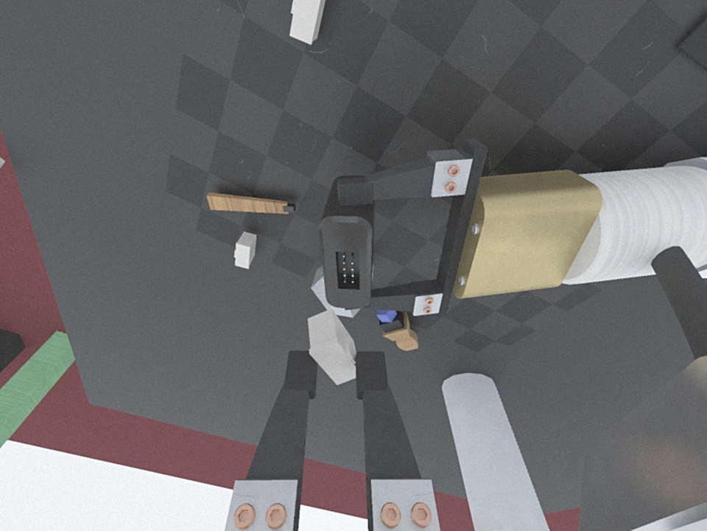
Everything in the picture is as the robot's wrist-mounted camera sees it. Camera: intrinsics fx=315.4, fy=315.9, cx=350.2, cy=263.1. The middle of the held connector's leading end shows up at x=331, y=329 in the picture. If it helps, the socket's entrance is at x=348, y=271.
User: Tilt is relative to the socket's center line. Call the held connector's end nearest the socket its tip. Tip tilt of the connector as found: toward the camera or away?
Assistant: As found, the tip is tilted 3° away from the camera.
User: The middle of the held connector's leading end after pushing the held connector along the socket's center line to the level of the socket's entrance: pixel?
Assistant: x=340, y=277
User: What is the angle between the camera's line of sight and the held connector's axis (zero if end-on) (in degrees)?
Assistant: 50 degrees
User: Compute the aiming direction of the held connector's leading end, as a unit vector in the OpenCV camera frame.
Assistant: [-0.17, -0.61, 0.78]
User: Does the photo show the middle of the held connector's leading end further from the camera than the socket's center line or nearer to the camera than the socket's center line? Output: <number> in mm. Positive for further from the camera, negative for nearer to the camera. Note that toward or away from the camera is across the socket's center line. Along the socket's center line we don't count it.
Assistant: 4.9
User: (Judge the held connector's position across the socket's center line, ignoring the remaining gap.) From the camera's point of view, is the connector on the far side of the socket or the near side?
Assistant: The far side
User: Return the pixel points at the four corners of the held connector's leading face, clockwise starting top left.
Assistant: x=307, y=318, x=331, y=308, x=353, y=339, x=331, y=348
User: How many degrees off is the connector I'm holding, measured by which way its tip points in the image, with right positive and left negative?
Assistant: -15°
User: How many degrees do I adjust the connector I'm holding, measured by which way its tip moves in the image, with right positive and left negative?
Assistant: 15°
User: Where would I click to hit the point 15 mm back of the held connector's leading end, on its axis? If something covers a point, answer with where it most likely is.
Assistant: x=336, y=358
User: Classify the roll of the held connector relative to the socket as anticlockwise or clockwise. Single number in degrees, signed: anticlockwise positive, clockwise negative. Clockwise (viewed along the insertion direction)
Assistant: 21
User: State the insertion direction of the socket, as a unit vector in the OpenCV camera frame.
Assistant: [0.09, -0.63, 0.77]
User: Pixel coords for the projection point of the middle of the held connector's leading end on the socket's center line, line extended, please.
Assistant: x=340, y=323
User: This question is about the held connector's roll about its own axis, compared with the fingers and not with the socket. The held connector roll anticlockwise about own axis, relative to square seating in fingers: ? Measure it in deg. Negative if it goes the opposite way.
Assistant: 25
